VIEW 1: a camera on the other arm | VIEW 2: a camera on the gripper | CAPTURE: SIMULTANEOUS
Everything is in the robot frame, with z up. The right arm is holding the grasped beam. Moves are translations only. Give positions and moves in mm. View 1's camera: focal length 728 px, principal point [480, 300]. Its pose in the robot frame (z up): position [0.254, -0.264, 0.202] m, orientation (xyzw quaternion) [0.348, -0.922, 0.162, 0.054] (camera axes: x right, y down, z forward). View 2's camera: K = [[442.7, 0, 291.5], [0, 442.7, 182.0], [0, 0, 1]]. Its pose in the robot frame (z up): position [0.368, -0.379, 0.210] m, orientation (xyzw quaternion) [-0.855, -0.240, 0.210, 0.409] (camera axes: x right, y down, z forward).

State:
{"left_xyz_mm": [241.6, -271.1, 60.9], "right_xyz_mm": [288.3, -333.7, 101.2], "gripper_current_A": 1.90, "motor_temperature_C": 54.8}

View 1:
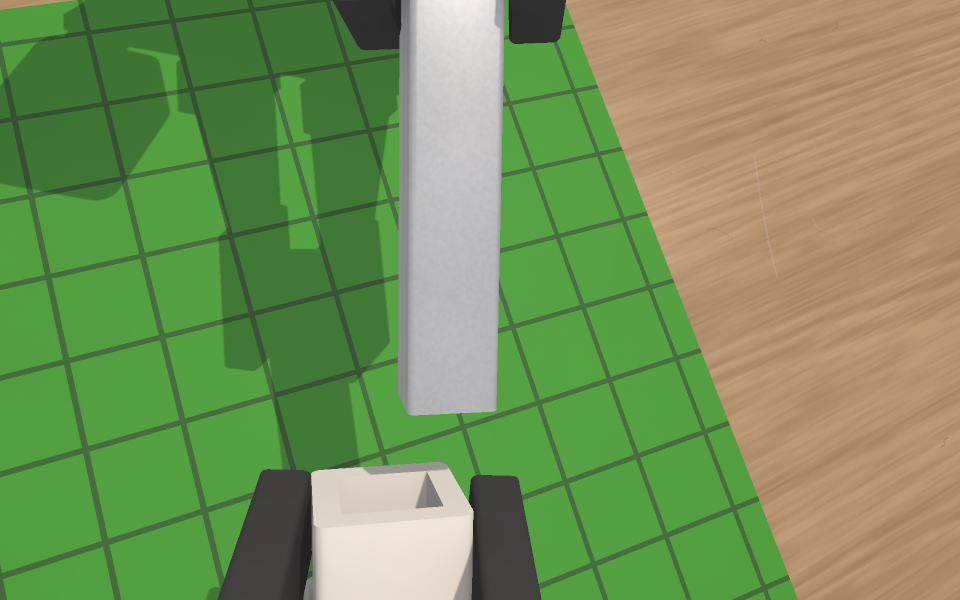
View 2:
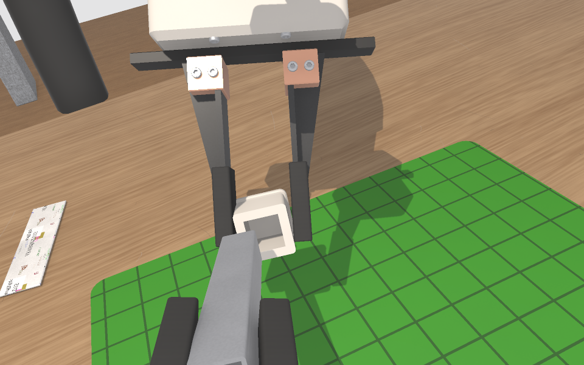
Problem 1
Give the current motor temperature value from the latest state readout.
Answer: 54.8 C
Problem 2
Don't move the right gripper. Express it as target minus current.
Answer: [0.0, 0.0, 0.0]
